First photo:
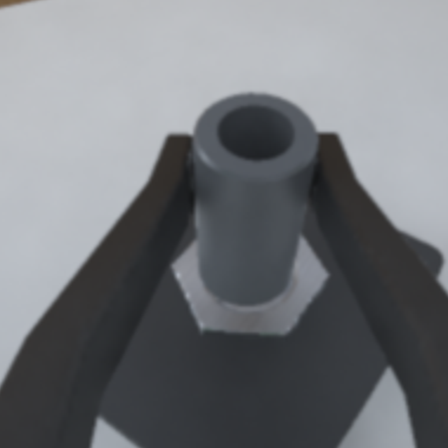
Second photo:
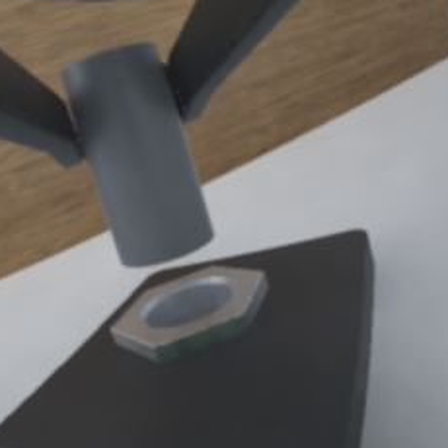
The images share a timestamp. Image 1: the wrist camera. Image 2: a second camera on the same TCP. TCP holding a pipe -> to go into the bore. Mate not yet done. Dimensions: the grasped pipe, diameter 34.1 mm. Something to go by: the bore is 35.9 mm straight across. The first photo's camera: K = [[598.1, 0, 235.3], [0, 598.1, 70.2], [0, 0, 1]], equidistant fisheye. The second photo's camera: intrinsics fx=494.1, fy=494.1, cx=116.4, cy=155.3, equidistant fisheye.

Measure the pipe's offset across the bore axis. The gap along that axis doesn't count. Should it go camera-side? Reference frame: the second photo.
No.

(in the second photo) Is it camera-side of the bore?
Yes.

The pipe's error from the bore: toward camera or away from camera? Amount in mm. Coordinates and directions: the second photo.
Toward camera, 13.9 mm.

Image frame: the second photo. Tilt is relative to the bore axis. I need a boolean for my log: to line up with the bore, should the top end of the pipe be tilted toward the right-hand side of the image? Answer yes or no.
no

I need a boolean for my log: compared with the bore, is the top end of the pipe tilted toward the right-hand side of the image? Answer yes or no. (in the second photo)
yes

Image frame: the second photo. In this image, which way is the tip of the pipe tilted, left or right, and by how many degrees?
Left, 3 degrees
